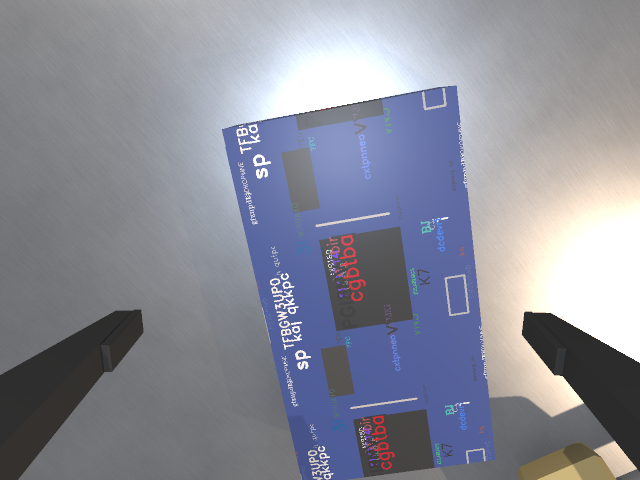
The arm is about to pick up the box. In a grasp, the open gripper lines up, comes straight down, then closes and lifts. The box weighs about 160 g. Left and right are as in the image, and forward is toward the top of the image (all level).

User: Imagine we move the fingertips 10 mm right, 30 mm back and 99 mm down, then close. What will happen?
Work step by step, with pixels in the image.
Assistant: Open fingertips: (240, 291) and (462, 292)
Their height above the table: 16 mm
Way in: a finger hits the box at (478, 302).
Answer: A finger hits the box on the way in.
